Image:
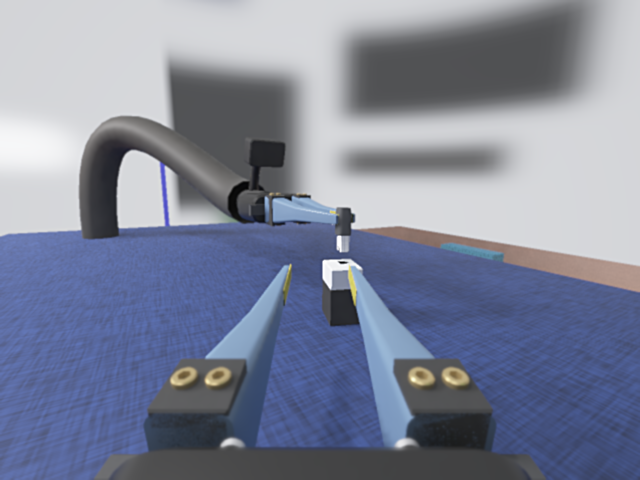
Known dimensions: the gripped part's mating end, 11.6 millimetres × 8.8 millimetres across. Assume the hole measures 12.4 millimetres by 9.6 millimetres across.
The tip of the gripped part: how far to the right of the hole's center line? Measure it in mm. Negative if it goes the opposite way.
-0.1
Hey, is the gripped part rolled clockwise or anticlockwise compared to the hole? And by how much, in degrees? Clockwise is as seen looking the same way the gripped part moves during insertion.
Unclear from this view: somewhere between 23 degrees clockwise and 15 degrees anticlockwise. I'd look again from closer, or from another side.
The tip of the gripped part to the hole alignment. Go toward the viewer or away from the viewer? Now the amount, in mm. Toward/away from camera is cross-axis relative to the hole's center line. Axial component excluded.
Can't tell exactly from this view: somewhere between 10.0 mm toward and 5.0 mm away. I'd look again from closer, or from another side.
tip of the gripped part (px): (342, 250)
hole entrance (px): (342, 262)
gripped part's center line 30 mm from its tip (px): (343, 218)
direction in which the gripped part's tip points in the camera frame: [-0.01, 0.98, 0.19]
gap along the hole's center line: 11.4 mm
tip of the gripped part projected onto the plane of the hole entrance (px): (342, 262)
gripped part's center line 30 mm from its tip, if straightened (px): (343, 218)
